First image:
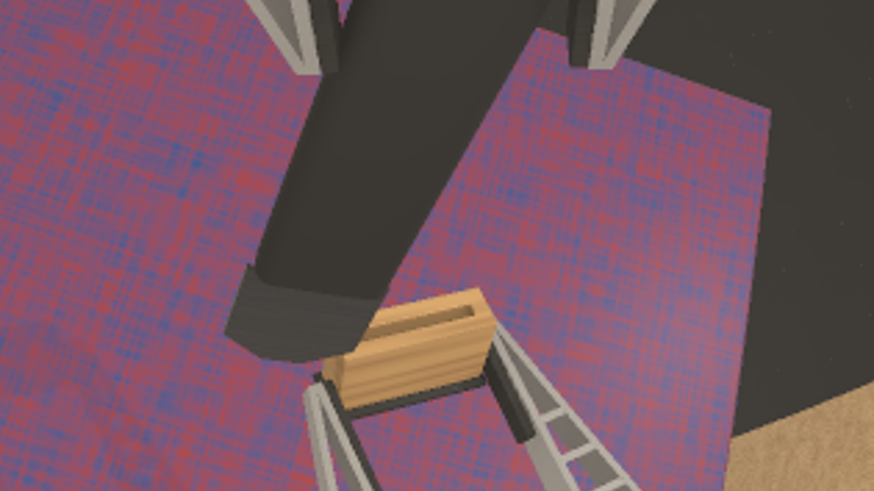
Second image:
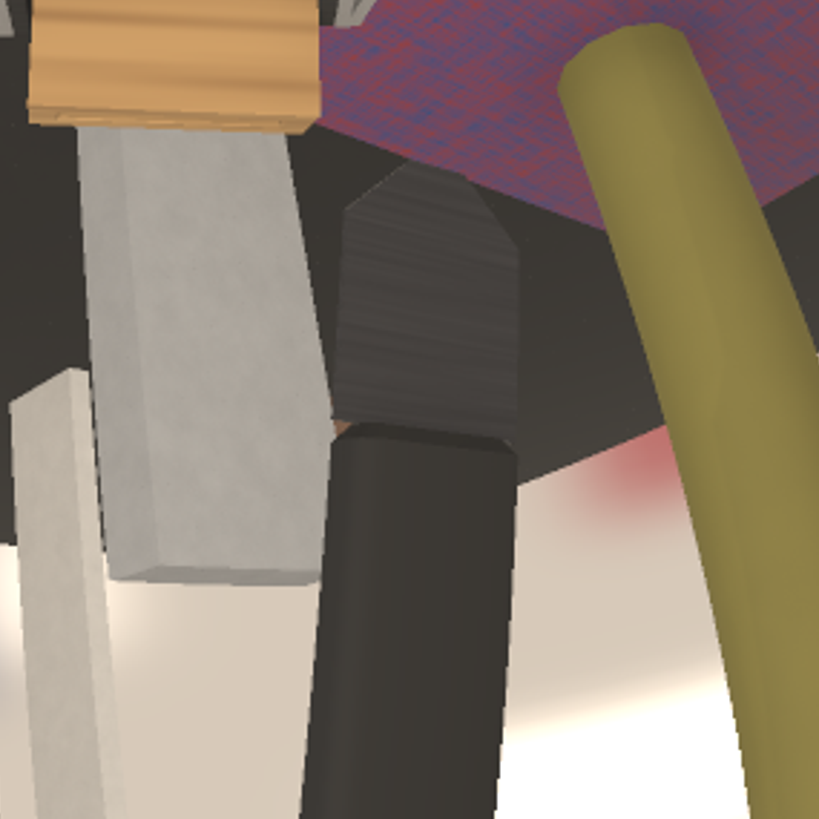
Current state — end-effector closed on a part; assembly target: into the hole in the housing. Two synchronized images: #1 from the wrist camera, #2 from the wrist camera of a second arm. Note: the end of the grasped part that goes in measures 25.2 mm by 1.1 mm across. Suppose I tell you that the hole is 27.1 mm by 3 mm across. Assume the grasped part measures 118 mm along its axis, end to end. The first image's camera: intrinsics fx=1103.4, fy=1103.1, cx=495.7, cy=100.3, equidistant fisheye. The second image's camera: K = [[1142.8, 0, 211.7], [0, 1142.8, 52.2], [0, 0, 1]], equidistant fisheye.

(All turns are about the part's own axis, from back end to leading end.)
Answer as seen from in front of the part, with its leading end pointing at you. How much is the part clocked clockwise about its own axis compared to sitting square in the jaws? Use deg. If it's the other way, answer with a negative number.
2
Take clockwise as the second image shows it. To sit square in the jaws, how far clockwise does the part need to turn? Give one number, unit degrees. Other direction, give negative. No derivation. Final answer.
2
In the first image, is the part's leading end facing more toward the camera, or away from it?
Away
